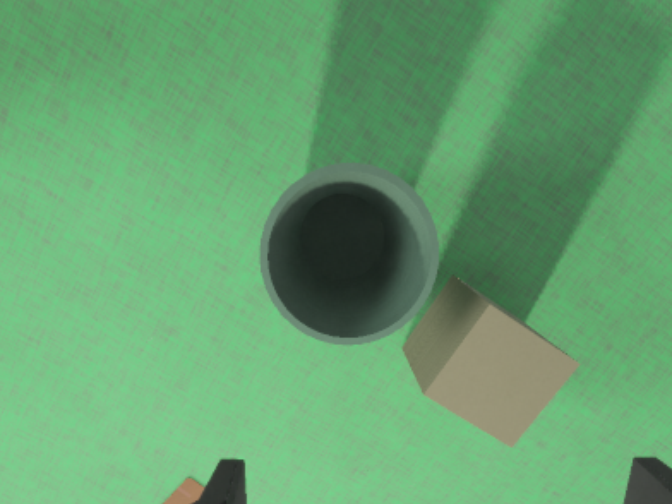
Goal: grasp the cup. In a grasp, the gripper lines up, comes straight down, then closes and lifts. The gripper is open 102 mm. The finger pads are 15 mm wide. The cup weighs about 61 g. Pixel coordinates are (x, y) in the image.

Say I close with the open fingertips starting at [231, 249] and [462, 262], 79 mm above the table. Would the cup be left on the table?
No
